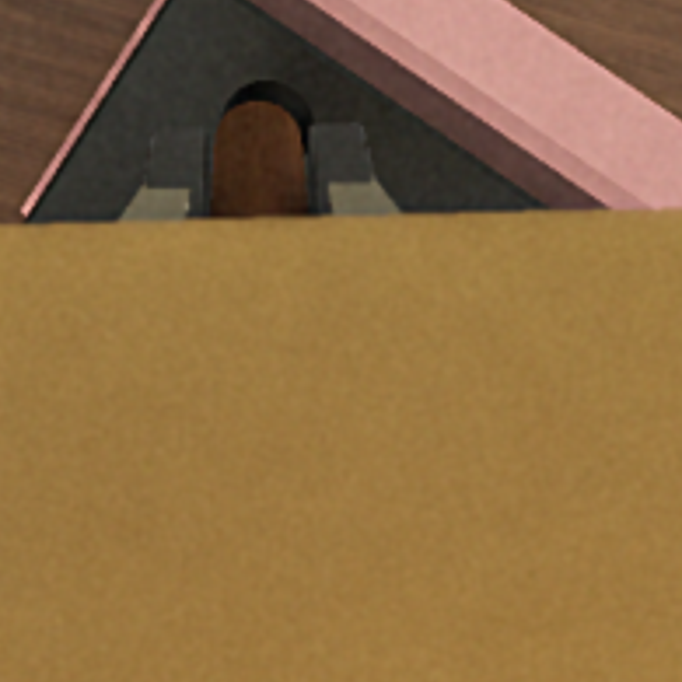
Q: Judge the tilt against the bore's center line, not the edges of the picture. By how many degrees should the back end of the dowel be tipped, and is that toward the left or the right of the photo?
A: 11°, toward the left.

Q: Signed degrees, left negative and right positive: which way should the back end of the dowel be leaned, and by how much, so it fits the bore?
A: -11°

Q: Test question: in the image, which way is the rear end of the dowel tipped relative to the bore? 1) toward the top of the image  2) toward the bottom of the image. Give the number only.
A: 2

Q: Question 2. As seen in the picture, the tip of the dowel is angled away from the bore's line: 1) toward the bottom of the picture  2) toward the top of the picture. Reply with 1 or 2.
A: 2

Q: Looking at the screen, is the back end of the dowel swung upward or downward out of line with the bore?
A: downward

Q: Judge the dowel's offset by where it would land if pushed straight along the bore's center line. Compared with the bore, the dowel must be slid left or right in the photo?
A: Left

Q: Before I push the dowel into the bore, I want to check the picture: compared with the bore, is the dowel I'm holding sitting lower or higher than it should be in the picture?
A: higher

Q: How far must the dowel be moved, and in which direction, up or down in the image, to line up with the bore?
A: 1.1 mm down

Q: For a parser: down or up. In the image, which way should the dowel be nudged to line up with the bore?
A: down
